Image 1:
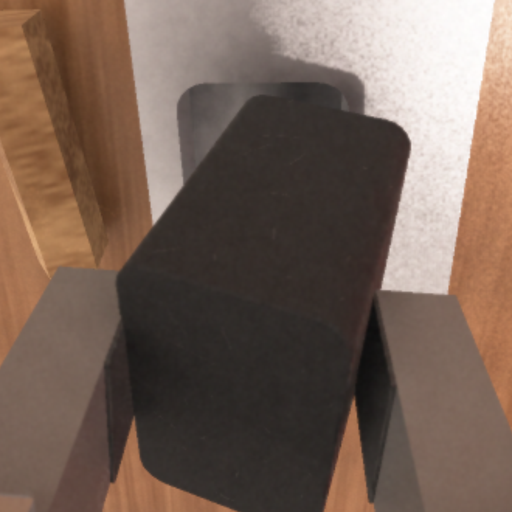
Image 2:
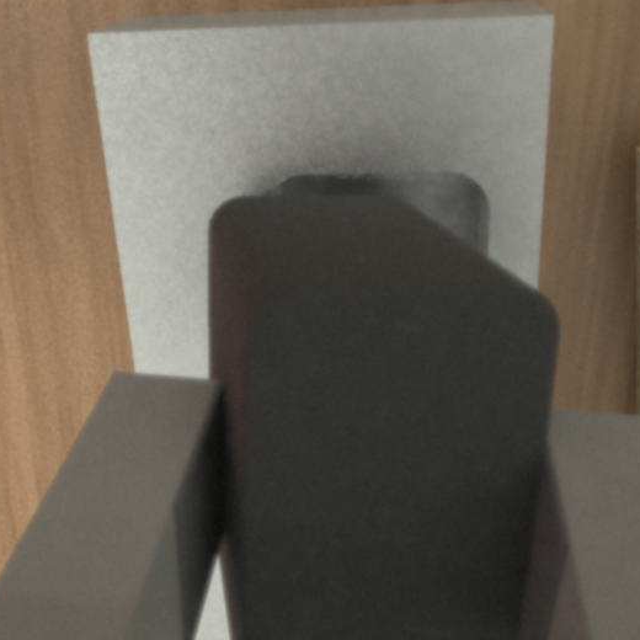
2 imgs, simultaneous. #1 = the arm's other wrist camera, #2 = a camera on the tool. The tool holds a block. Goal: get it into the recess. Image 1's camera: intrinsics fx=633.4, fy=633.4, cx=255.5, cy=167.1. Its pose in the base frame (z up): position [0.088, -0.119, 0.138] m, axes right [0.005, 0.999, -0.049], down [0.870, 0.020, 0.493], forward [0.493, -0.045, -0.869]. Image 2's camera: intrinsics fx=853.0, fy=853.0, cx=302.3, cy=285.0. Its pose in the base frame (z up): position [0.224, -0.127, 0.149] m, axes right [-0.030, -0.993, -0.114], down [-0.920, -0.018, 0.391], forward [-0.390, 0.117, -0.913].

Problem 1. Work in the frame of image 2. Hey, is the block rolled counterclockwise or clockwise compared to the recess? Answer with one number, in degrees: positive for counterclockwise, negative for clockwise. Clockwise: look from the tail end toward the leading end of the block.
-5

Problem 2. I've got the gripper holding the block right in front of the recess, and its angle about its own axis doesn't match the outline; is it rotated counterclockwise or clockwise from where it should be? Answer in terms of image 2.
It's rotated 5° clockwise from where it should be.

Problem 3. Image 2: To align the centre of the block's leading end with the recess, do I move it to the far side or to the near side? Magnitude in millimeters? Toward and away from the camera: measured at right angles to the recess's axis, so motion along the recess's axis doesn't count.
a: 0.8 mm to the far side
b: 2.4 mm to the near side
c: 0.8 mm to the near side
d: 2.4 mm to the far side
b

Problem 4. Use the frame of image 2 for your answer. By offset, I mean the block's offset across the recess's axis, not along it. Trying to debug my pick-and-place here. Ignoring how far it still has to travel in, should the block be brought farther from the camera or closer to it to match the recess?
Closer

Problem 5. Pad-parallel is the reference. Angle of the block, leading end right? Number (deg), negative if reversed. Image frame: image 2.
-17

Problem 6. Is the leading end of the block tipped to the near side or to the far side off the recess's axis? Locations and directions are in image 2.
far side

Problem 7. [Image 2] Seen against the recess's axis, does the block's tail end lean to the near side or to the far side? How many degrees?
8° to the near side
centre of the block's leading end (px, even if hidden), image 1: [313, 218]
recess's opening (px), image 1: [264, 202]
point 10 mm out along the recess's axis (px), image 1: [262, 229]
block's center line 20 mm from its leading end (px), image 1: [283, 286]
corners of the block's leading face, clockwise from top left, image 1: [244, 91], [413, 125], [371, 325], [239, 287]
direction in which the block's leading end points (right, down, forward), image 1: [0.33, -0.55, 0.77]
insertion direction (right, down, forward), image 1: [0.05, -0.49, 0.87]
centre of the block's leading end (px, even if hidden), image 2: [310, 361]
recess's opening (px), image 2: [378, 337]
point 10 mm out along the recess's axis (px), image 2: [376, 366]
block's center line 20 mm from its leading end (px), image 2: [338, 417]
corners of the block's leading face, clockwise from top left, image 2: [210, 198], [417, 196], [397, 501], [211, 514]
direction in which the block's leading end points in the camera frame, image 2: [-0.18, -0.29, 0.94]
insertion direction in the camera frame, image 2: [0.11, -0.39, 0.91]
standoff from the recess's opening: 7.0 mm
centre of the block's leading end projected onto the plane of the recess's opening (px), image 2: [315, 341]
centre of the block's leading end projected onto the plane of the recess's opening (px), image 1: [312, 200]

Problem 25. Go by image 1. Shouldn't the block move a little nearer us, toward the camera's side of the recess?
No

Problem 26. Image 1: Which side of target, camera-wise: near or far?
Near.
